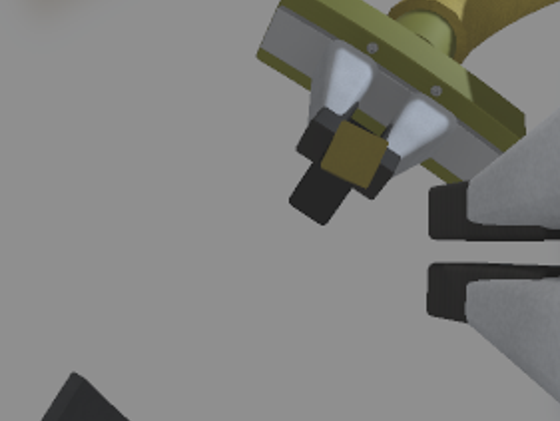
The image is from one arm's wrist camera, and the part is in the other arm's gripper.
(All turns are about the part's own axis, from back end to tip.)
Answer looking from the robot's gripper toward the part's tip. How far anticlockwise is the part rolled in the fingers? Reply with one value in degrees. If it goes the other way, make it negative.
-8
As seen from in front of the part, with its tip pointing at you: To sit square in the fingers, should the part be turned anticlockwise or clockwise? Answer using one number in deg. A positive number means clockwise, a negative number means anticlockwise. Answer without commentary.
8
